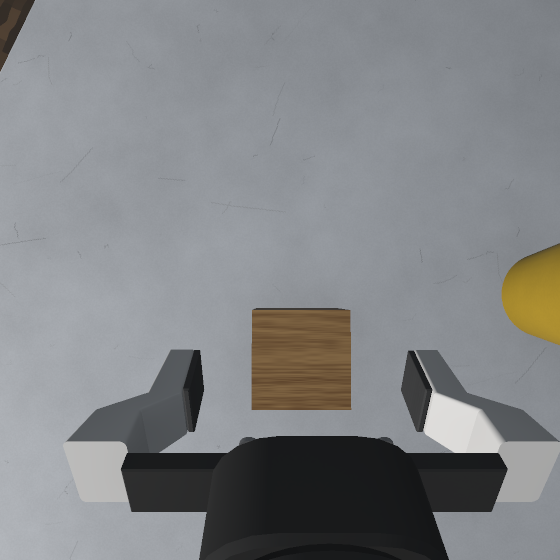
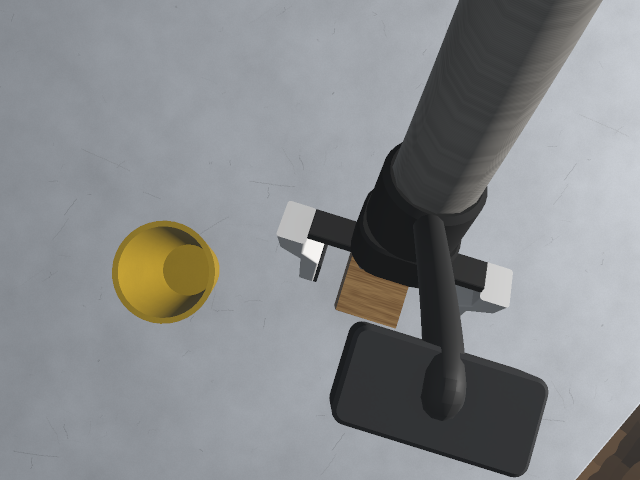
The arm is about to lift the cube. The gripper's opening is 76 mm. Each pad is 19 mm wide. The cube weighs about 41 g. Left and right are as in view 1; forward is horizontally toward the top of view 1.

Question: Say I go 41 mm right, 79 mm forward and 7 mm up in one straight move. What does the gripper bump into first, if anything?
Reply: Nothing
